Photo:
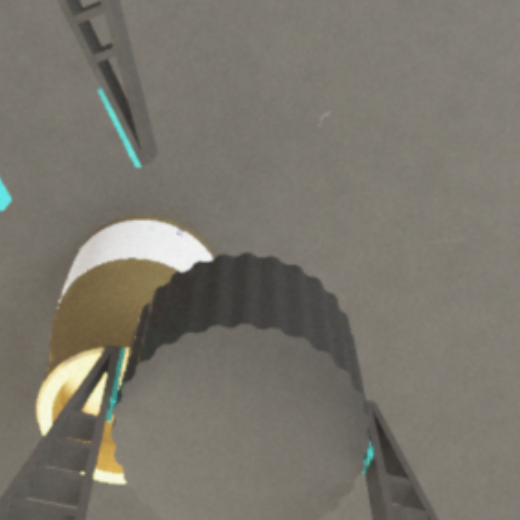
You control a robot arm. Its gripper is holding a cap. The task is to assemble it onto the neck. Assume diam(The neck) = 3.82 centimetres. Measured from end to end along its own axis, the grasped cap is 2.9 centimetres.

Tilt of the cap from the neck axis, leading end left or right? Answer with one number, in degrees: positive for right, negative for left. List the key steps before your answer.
Leading end at [243, 355]
20 mm back along its center line: [241, 410]
If it were straight, that would be at [242, 415]
The difference has a component of 2.1 px left
At about 5.68 px/mm, that's 2.1 / 5.68 = 0.4 mm
Its rear end leans asin(0.4 / 20) = 1° that way, so its leading end points right
=> 1
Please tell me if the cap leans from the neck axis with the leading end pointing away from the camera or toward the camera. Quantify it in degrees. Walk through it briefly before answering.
Leading end at [243, 355]
20 mm back along its center line: [241, 410]
If it were straight, that would be at [242, 415]
The difference has a component of 4.4 px toward the camera
At about 4.72 px/mm, that's 4.4 / 4.72 = 0.9 mm
Its rear end leans asin(0.9 / 20) = 3° that way, so its leading end points away from the camera
=> 3° away
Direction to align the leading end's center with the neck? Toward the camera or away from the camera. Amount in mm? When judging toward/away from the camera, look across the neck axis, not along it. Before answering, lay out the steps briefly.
Leading end at [243, 355], neck at [119, 420]
Gap along the axis ≈ 21.6 mm
Pushed straight on, it lands at [243, 303]
Its miss has a component of 130.5 px toward the camera
Scale that way ≈ 3.82 px/mm
Offset = 130.5 / 3.82 = 34.2 mm
=> 34.2 mm away
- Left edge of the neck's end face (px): [39, 411]
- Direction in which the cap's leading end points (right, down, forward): [0.02, -0.43, 0.90]
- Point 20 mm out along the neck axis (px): [108, 475]
